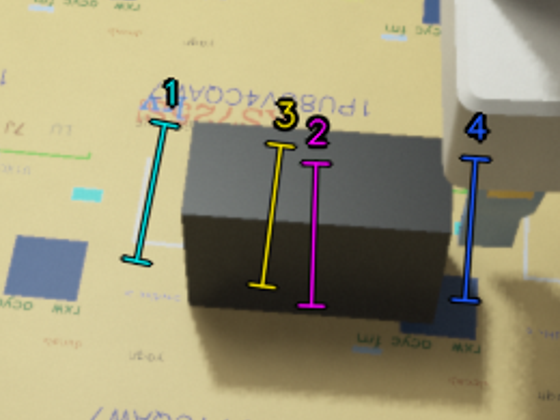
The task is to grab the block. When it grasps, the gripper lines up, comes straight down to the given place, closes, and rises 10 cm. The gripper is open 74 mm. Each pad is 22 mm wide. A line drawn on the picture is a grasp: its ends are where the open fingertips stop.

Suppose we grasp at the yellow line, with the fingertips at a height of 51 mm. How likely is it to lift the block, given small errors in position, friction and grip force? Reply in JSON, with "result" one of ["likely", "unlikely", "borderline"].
{"result": "likely"}
